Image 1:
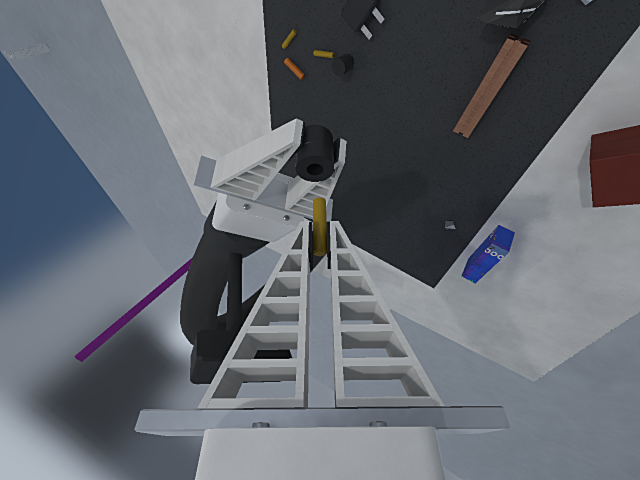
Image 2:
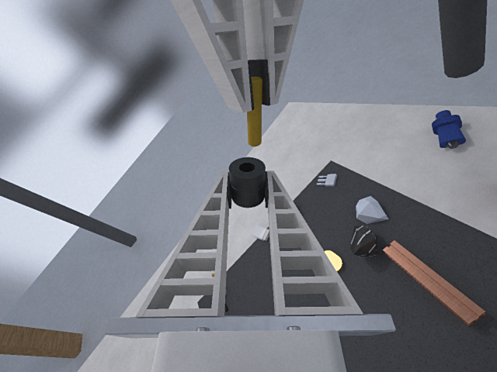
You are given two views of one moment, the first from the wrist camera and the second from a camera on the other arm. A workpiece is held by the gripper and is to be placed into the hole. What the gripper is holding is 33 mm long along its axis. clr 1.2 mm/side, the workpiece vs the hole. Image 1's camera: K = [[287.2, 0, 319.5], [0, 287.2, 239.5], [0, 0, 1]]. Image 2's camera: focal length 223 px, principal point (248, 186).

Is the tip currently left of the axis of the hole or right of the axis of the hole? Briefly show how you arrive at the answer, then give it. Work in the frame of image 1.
Tip at (319, 200), hole at (314, 169)
Gap along the axis ≈ 17.4 mm
Pushed straight in, it lands at (319, 175)
Its miss has a component of 4.3 px right
Scale that way ≈ 1.74 px/mm
Offset = 4.3 / 1.74 = 2.5 mm
So: Right
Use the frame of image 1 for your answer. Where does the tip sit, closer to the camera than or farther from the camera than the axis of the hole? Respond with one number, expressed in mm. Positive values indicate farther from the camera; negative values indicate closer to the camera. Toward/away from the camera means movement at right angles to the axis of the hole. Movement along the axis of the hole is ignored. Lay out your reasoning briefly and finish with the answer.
Image 1: tip at (319, 200), hole at (314, 169)
Image 2: tip at (254, 144), hole at (247, 167)
Let g be the gap along the axis, d the offset away from image 1's camera, and s the offset to the right in image 1
s ≈ 2.4 mm
In image 1 it looks 16.5 mm out along the axis: 0.75 g + 0.66 d - 0.01 s = 16.5
In image 2 it looks 12.2 mm out along the axis: 0.81 g - 0.52 d + 0.27 s = 12.2
Solving: g = 17.5 mm, d = 5.1 mm
So: 5.1
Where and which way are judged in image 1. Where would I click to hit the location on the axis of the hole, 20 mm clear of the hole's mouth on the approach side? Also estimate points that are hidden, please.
(314, 198)
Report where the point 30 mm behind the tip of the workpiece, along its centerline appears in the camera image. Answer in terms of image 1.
(319, 249)
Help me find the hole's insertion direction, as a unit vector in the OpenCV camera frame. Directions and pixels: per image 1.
[-0.01, -0.89, 0.46]
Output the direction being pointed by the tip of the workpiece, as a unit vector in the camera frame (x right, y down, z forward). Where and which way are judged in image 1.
[-0.01, -0.89, 0.46]
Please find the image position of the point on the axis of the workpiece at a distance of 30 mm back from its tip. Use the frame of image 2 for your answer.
(253, 84)
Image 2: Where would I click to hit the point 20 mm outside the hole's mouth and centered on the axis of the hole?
(245, 136)
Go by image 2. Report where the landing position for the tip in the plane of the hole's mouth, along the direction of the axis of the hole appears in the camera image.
(255, 170)
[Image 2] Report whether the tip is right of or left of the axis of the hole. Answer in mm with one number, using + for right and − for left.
4.6
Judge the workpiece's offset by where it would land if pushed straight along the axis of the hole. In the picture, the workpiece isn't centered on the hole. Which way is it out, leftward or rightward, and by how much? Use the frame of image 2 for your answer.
Rightward, 4.6 mm
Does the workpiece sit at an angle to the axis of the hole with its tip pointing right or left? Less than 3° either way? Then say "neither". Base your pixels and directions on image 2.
neither
